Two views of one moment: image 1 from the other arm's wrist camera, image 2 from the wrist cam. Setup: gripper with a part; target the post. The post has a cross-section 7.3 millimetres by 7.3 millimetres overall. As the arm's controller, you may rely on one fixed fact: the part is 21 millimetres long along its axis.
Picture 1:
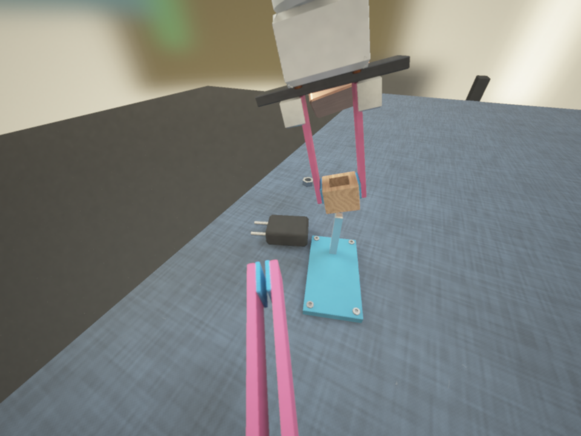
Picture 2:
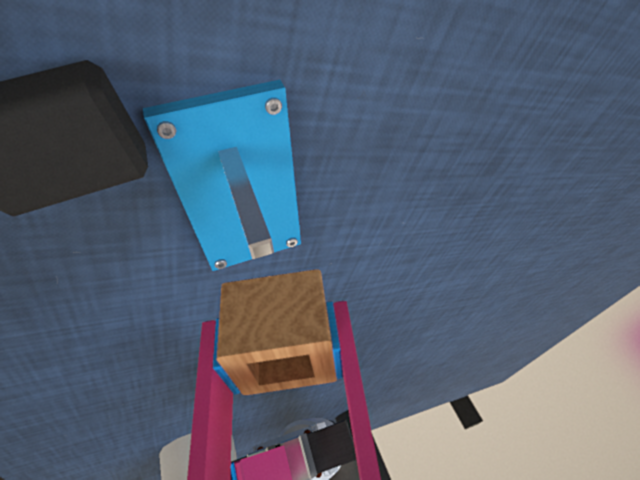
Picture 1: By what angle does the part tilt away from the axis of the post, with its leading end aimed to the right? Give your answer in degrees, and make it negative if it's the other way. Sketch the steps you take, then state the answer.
Leading end at [341, 203]
20 mm back along its center line: [339, 182]
If it were straight, that would be at [345, 183]
The difference has a component of 6.0 px to the left
At about 1.26 px/mm, that's 6.0 / 1.26 = 4.8 mm
Its tail end leans asin(4.8 / 20) = 14° that way, so its leading end points to the right
Final answer: 14

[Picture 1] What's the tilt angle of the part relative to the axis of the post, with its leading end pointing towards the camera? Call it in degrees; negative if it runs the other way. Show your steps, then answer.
Leading end at [341, 203]
20 mm back along its center line: [339, 182]
If it were straight, that would be at [345, 183]
The difference has a component of 0.1 px further from the camera
At about 0.62 px/mm, that's 0.1 / 0.62 = 0.2 mm
Its tail end leans asin(0.2 / 20) = 1° that way, so its leading end points nearer to the camera
Final answer: 1

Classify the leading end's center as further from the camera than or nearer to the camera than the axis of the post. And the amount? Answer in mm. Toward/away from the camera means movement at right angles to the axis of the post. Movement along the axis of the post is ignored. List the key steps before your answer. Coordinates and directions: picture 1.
Picture 1: leading end at [341, 203], post at [339, 214]
Picture 2: leading end at [278, 301], post at [262, 250]
Let g be the gap along the axis, d the offset away from picture 1's camera, and s the offset to the right in picture 1
s ≈ 0.5 mm
In picture 1 it looks 10.3 mm out along the axis: 0.79 g + 0.61 d = 10.3
In picture 2 it looks 16.0 mm out along the axis: 0.79 g - 0.61 d + 0.11 s = 16.0
Solving: g = 16.6 mm, d = -4.6 mm
Final answer: nearer, 4.6 mm

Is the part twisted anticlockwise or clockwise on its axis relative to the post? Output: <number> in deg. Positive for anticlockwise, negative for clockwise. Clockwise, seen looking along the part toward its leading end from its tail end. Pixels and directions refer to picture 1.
3
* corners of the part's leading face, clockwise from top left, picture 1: [325, 197], [356, 192], [360, 210], [326, 214]
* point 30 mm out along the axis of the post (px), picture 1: [343, 187]
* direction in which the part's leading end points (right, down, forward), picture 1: [0.24, 0.79, 0.57]
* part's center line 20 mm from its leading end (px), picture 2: [282, 366]
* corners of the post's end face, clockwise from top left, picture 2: [252, 248], [269, 242], [272, 253], [255, 258]
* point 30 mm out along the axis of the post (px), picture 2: [291, 333]
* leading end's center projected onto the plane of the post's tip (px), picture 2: [264, 259]
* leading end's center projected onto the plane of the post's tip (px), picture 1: [339, 217]
